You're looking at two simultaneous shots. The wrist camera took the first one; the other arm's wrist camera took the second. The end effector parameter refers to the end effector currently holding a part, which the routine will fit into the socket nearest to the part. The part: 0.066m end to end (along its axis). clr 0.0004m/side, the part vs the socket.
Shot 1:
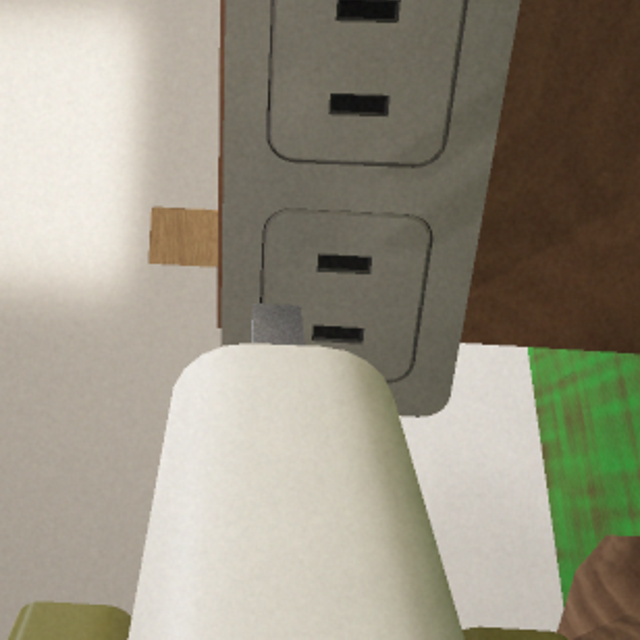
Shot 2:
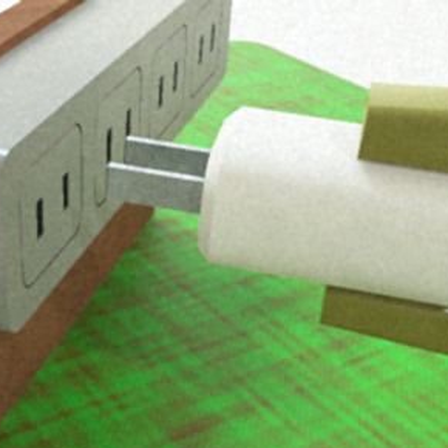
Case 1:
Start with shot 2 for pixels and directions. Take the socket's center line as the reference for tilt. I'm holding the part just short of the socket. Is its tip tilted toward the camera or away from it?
Toward the camera.

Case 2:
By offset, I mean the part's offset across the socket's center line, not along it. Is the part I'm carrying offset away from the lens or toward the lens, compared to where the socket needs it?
It's offset toward the lens.

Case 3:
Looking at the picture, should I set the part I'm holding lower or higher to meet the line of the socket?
lower

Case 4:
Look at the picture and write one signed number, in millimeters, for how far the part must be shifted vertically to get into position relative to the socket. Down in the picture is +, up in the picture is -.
+9.0 mm

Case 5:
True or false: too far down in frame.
False
